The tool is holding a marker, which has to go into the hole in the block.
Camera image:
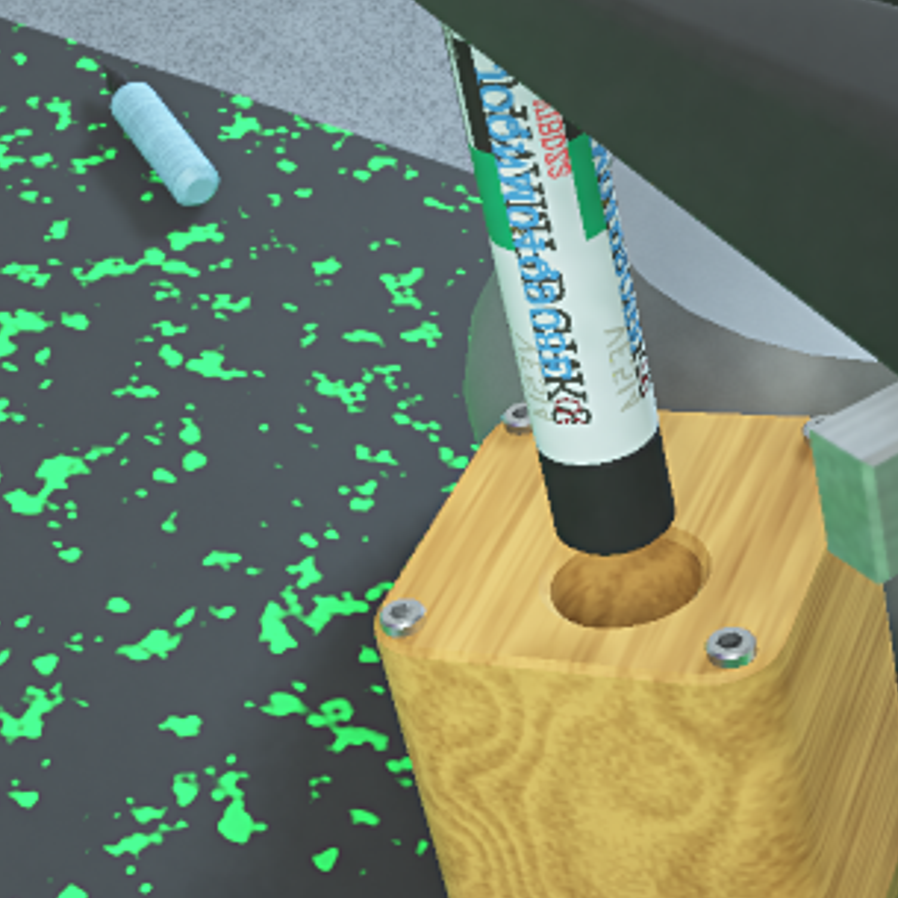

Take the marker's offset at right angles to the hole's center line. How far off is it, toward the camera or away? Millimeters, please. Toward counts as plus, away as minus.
+2.1 mm
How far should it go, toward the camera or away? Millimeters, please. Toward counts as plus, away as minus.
-2.1 mm
